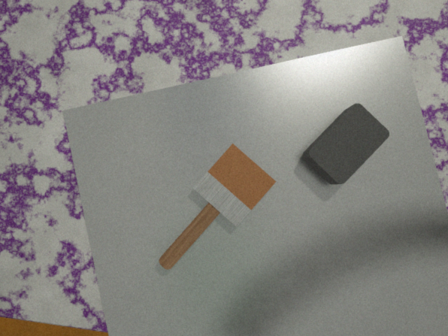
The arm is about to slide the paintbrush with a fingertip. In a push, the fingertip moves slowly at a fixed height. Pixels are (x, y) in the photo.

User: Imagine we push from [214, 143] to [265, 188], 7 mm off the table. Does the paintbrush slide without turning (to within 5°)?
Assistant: No
